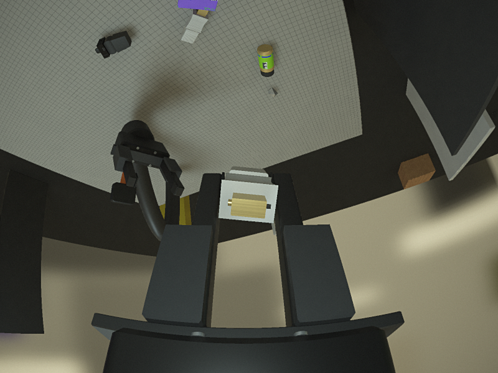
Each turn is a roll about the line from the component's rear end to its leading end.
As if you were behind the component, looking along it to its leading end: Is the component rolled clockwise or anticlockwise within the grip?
Clockwise
